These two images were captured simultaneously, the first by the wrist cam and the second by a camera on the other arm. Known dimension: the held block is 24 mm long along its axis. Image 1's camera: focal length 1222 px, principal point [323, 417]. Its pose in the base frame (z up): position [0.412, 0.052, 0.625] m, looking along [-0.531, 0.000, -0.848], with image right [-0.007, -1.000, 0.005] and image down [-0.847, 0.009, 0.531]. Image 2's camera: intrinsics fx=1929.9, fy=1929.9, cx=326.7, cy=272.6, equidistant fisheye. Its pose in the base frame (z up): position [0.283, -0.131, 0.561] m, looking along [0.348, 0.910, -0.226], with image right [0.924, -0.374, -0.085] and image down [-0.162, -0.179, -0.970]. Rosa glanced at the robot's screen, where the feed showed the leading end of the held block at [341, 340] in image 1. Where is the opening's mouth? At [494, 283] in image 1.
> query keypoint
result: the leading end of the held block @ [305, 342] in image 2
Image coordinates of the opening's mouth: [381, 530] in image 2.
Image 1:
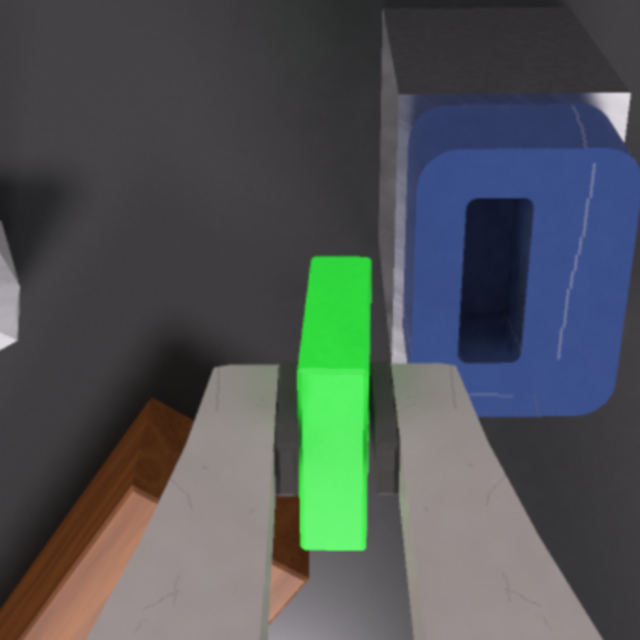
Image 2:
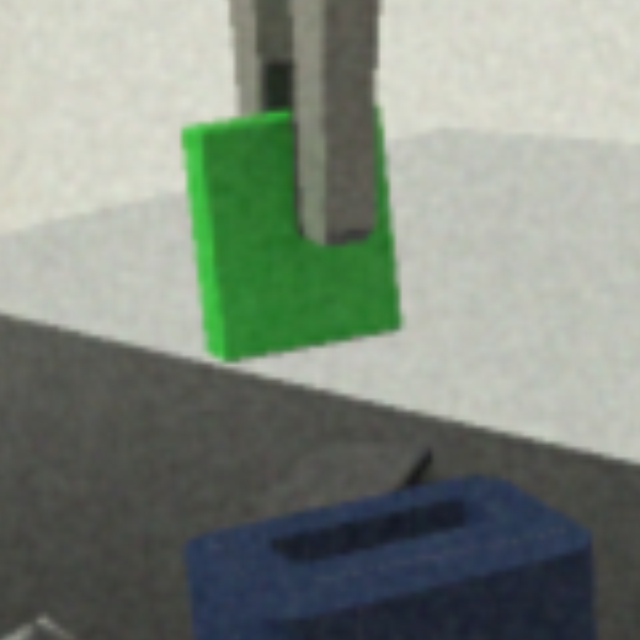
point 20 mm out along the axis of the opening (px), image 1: [518, 368]
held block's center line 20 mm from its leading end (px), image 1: [334, 442]
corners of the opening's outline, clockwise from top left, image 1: [466, 198], [535, 197], [520, 362], [456, 363]
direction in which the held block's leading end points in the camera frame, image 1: [0.04, -0.53, 0.85]
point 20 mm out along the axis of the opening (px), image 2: [365, 331]
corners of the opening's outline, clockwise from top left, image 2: [264, 540], [463, 496], [498, 518], [293, 566]
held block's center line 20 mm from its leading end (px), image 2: [284, 151]
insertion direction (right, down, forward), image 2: [0.09, 0.97, 0.23]
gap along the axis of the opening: 14.8 mm
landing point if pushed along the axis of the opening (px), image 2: [317, 477]
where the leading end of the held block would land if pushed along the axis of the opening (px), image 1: [339, 280]

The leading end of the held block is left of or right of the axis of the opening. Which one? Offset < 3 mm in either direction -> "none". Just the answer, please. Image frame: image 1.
left

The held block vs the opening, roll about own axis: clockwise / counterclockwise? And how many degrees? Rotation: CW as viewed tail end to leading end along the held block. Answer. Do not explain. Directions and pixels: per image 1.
0.0°

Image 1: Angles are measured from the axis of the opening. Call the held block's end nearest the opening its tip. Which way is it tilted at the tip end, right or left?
right

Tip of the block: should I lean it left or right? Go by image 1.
Left.

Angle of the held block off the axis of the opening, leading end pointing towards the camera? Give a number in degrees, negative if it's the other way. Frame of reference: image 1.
-0.5

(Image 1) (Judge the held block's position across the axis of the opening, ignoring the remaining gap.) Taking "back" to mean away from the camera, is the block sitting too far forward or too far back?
too far forward

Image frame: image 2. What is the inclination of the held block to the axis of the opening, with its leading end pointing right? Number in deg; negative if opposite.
+1.0

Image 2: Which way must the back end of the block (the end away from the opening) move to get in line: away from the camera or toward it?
Toward it

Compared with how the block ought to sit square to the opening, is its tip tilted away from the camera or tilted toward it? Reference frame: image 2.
Toward it
